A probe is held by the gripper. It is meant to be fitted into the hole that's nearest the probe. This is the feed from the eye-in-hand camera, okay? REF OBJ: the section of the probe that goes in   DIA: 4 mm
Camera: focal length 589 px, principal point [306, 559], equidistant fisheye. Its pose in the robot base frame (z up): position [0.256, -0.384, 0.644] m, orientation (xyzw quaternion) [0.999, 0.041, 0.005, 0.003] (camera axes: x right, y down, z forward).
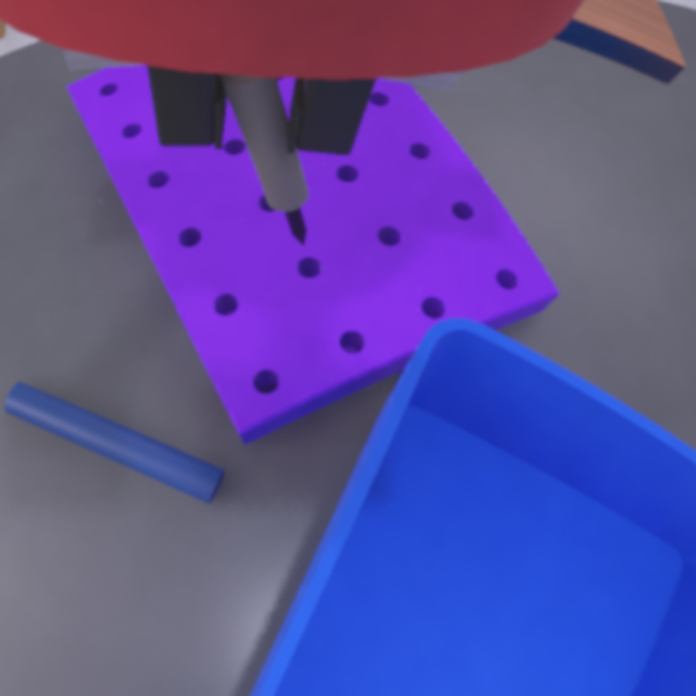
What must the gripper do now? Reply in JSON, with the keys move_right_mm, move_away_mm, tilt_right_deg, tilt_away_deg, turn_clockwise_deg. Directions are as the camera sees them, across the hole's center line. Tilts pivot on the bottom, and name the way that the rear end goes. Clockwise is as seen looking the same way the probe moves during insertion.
{"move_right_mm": 1.8, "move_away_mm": -1.4, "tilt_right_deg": 10, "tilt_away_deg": -5, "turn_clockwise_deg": 0}
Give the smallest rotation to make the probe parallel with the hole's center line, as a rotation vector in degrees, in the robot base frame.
[5, 11, 0]
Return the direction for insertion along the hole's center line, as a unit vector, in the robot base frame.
[0.00, 0.00, -1.00]
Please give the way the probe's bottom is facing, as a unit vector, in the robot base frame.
[0.18, -0.08, -0.98]
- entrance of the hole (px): [309, 267]
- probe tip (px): [303, 244]
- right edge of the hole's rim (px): [321, 267]
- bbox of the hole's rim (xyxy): [296, 257, 321, 278]
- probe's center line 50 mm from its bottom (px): [257, 104]
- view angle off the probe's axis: 37 degrees
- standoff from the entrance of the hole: 10.6 mm
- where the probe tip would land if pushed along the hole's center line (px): [303, 263]
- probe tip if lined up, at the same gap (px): [310, 248]
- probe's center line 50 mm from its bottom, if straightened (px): [304, 117]
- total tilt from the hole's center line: 11 degrees
